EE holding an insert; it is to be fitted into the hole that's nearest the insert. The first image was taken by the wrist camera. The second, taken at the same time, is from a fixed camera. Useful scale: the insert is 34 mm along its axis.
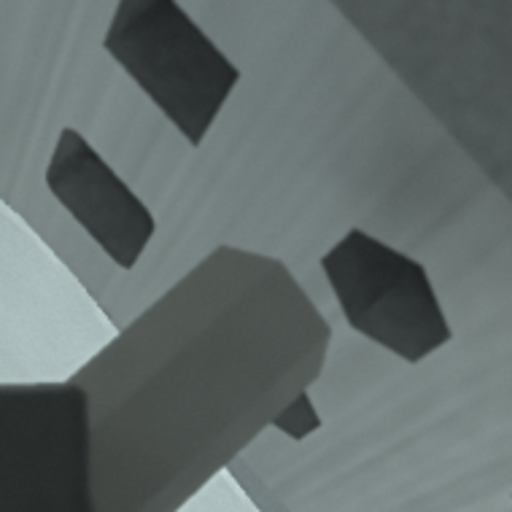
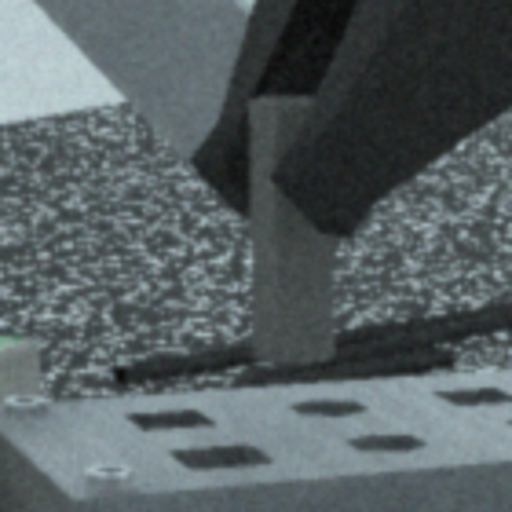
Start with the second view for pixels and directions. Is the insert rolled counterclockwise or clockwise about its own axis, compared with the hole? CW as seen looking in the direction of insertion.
counterclockwise

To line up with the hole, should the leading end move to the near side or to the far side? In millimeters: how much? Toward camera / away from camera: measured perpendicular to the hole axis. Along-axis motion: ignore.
0.8 mm to the far side

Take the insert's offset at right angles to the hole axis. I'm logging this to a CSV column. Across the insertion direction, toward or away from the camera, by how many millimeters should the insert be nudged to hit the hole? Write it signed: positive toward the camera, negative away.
-0.8
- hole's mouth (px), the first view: [384, 297]
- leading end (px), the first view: [271, 311]
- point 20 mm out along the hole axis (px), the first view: [178, 490]
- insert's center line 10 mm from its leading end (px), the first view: [164, 408]
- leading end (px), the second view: [294, 356]
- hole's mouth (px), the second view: [328, 408]
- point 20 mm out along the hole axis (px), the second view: [327, 259]
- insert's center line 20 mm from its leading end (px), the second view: [292, 205]
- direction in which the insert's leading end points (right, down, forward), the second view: [-0.05, 0.96, 0.26]
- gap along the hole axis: 7.2 mm
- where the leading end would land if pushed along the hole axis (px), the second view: [295, 409]
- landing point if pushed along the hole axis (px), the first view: [343, 244]
